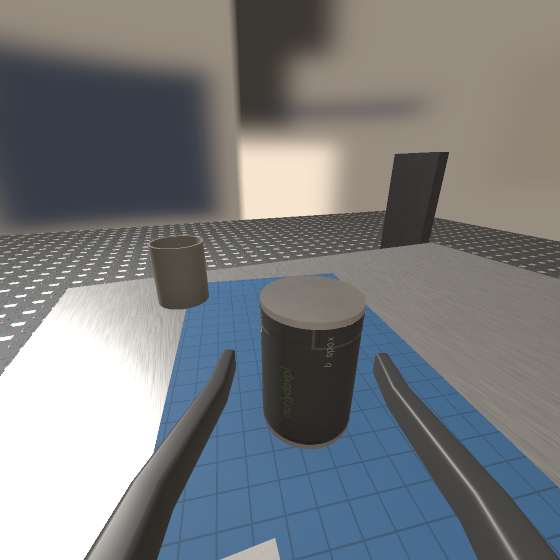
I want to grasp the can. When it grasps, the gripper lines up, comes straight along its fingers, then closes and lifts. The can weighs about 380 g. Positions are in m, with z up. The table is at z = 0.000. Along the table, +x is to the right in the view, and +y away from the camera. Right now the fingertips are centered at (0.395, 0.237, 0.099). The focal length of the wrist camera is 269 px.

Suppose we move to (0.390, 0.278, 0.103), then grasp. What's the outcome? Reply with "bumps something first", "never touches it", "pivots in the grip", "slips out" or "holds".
bumps something first
